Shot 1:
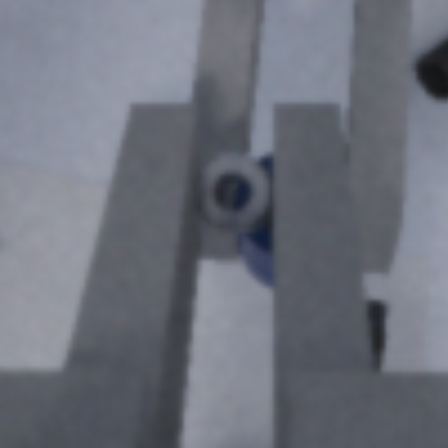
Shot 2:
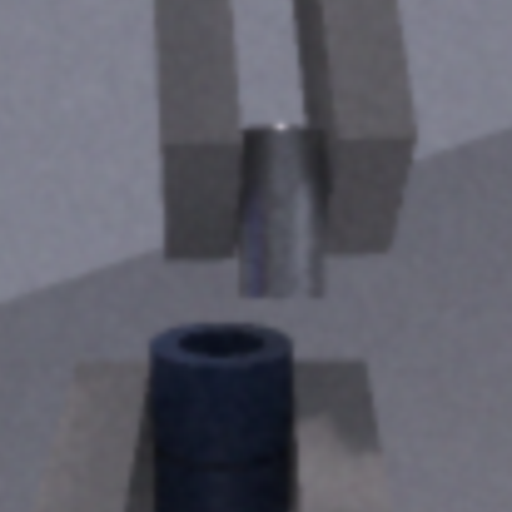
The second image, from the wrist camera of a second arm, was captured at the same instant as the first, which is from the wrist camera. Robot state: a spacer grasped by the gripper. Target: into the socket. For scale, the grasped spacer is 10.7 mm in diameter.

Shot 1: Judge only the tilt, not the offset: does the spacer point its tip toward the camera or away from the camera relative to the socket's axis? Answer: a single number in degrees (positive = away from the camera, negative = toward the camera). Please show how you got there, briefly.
Tip at [241, 198]
20 mm back along its center line: [232, 191]
If it were straight, that would be at [236, 152]
The difference has a component of 37.5 px toward the camera
At about 6.87 px/mm, that's 37.5 / 6.87 = 5.5 mm
Its tail end leans asin(5.5 / 20) = 16° that way, so its tip points away from the camera
So: +16
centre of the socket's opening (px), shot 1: [290, 202]
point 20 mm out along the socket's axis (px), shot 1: [290, 157]
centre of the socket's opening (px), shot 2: [221, 343]
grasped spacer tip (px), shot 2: [281, 297]
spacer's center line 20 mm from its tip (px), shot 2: [281, 131]
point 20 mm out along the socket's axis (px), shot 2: [219, 181]
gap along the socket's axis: 5.4 mm
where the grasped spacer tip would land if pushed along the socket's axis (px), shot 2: [280, 338]
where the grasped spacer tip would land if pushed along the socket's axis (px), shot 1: [242, 209]
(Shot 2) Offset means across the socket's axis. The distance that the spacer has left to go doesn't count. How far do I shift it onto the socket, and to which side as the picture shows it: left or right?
7.4 mm to the left
